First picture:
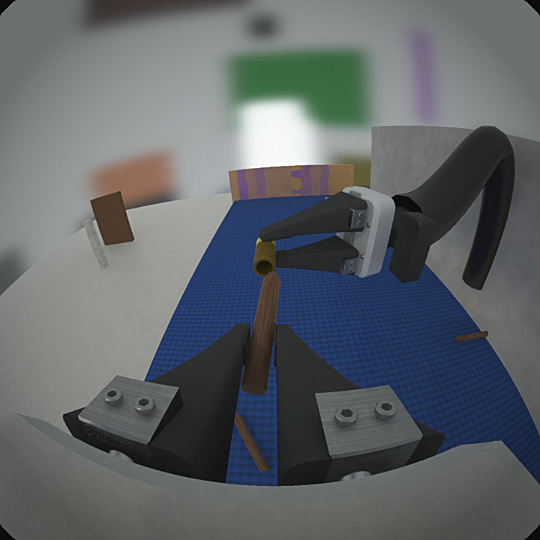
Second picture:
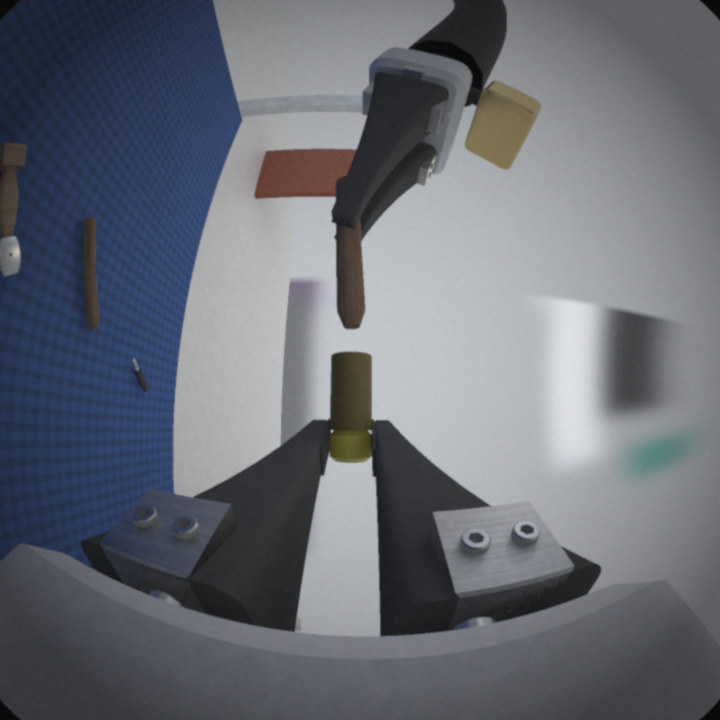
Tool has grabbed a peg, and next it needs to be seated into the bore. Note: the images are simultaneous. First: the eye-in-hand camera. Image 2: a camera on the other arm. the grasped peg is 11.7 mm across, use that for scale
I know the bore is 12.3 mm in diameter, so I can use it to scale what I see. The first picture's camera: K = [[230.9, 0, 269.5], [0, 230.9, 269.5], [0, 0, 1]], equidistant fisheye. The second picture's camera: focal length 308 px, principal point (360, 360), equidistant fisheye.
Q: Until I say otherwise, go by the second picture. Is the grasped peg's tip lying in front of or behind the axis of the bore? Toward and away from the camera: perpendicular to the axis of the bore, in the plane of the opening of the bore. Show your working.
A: The second picture: tip at (351, 326), bore at (351, 355)
The first picture: tip at (272, 275), bore at (264, 267)
Let g be the gap along the axis, d the offset away from the second picture's camera, and s the offset to the right in the second picture
s ≈ 0.0 mm
In the second picture it looks 11.5 mm out along the axis: 0.98 g - 0.21 d = 11.5
In the first picture it looks 6.1 mm across the axis (right is positive): -0.99 d - 0.11 s = 6.1
Solving: g = 10.4 mm, d = -6.2 mm
Answer: In front
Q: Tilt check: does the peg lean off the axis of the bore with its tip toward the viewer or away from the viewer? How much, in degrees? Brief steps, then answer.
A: Tip at (351, 326)
30 mm back along its center line: (349, 263)
If it were straight, that would be at (352, 260)
The difference has a component of 3.3 px away from the viewer
At about 1.11 px/mm, that's 3.3 / 1.11 = 3.0 mm
Its tail end leans asin(3.0 / 30) = 6° that way, so its tip points toward the viewer
Answer: Toward, 6°
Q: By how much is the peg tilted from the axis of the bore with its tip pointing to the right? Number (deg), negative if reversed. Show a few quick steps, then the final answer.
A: Tip at (351, 326)
30 mm back along its center line: (349, 263)
If it were straight, that would be at (352, 260)
The difference has a component of 3.5 px to the left
At about 2.31 px/mm, that's 3.5 / 2.31 = 1.5 mm
Its tail end leans asin(1.5 / 30) = 3° that way, so its tip points to the right
Answer: 3
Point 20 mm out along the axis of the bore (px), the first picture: (263, 283)
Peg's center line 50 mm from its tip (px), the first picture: (263, 331)
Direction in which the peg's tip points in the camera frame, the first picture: [0.11, -0.58, 0.81]
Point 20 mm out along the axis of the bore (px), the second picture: (352, 309)
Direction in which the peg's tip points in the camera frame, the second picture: [0.05, 0.96, -0.29]
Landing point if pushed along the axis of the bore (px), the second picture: (351, 352)
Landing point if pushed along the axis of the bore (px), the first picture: (272, 267)
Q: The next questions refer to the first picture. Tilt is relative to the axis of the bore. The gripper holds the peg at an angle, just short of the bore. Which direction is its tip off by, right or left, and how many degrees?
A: Right, 5 degrees
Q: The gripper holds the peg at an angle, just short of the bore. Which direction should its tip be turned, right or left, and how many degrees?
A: Left, 5 degrees
